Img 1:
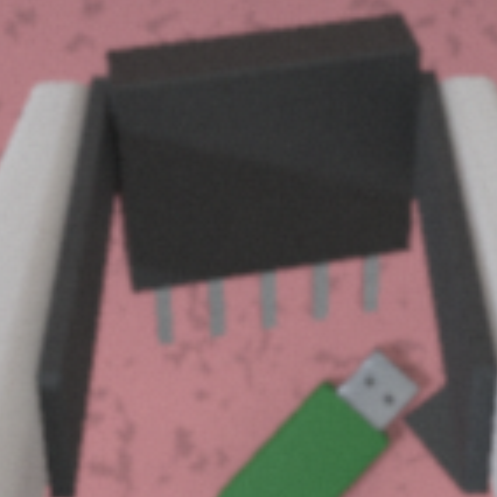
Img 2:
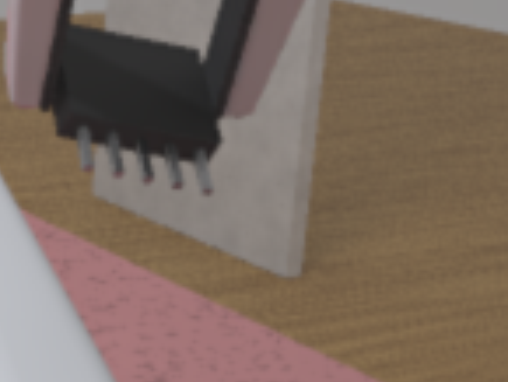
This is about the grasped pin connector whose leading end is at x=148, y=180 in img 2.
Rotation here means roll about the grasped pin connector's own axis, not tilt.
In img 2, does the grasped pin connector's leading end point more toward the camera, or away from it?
toward
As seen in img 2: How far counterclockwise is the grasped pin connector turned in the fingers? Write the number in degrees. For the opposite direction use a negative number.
-11.6
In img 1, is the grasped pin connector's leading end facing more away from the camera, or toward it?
away
